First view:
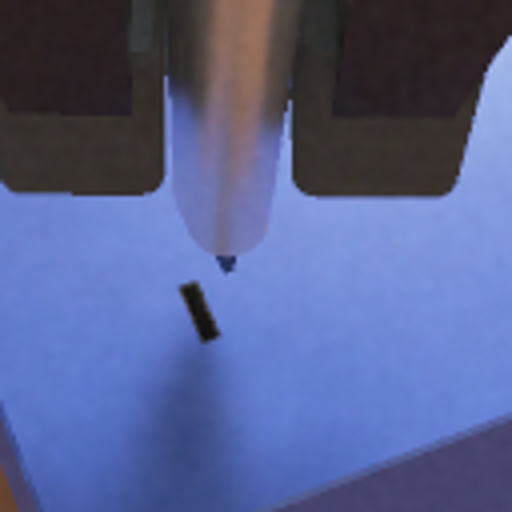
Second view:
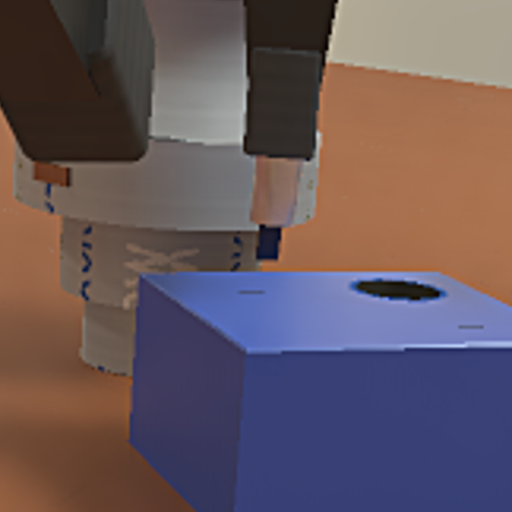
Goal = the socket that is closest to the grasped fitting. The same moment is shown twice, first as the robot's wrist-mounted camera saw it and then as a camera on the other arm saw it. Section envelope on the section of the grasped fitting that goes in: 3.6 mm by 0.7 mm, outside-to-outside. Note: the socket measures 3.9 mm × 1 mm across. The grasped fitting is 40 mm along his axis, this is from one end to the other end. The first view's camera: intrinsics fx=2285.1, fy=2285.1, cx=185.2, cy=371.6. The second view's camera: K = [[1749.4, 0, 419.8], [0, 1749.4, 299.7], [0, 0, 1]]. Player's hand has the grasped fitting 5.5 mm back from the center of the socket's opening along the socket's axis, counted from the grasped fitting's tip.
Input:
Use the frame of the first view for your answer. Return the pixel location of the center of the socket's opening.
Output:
(199, 311)
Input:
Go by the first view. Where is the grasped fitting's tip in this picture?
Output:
(218, 249)
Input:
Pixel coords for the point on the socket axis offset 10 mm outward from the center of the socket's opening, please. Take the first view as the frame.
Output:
(200, 252)
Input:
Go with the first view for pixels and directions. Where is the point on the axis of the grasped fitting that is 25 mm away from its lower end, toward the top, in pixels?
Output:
(229, 44)
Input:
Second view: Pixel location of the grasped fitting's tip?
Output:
(266, 260)
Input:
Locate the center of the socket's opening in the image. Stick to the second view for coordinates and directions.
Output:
(251, 291)
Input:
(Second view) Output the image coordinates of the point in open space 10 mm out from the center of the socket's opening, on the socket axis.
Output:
(255, 229)
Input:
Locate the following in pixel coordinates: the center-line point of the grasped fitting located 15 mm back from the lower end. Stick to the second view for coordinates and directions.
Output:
(278, 167)
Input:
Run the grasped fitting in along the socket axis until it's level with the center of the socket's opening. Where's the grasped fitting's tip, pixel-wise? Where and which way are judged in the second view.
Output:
(264, 293)
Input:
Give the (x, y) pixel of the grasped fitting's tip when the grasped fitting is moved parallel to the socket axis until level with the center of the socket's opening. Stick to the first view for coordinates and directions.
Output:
(217, 282)
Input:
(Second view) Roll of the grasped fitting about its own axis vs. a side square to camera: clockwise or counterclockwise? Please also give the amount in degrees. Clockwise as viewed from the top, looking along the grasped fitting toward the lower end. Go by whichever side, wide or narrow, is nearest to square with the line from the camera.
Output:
Hard to tell from this view: probably between 5° clockwise and 59° counterclockwise. A closer look or another angle would help.
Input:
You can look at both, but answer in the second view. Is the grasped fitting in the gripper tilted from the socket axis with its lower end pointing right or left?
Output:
left
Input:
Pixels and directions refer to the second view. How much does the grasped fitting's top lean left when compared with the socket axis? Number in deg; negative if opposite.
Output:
-3
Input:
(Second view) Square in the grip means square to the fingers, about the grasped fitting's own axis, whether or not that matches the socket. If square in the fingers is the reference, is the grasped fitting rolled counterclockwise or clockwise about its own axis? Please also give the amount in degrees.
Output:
counterclockwise, 23°
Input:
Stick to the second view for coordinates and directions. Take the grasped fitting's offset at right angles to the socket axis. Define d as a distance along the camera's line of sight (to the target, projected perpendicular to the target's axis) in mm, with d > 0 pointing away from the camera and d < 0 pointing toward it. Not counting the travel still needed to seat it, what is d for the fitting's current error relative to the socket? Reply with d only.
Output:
-1.1
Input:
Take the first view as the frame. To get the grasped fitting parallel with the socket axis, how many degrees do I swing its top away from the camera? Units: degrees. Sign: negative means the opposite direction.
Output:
-3
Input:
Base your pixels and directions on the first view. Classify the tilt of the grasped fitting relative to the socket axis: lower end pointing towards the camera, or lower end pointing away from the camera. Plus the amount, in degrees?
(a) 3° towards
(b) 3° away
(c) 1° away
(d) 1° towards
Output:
a
